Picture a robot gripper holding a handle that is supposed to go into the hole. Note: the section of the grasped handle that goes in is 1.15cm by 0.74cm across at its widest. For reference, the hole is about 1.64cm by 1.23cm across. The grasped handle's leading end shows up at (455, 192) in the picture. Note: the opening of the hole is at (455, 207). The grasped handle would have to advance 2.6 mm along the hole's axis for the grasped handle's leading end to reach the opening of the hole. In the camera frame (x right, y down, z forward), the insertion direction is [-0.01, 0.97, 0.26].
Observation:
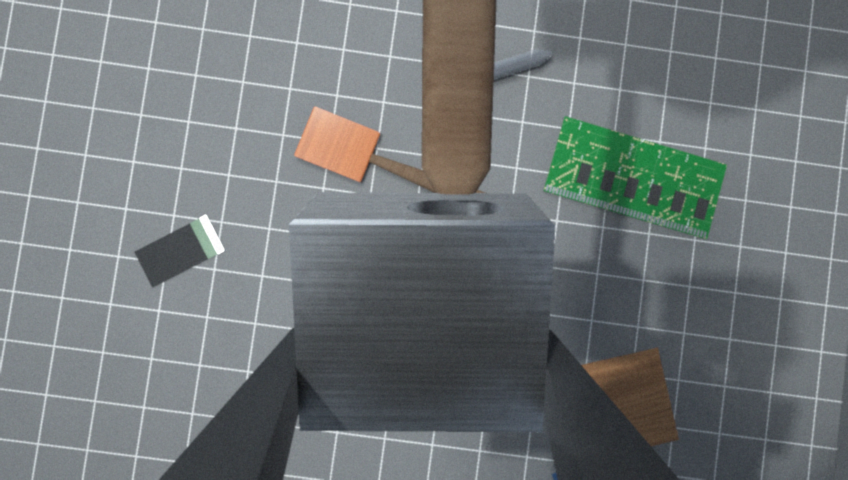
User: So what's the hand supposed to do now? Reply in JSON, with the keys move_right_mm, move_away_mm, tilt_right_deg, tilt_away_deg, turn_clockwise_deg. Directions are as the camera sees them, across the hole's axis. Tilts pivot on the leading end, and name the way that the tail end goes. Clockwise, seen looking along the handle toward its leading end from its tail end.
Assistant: {"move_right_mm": 0.0, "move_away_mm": 0.0, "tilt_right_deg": 0, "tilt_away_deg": 0, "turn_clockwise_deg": 0}

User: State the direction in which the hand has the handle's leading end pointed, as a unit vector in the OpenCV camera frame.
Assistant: [-0.01, 0.97, 0.26]

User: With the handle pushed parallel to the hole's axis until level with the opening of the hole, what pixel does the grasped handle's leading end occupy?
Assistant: (455, 207)

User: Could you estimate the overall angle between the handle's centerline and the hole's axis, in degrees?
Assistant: 0
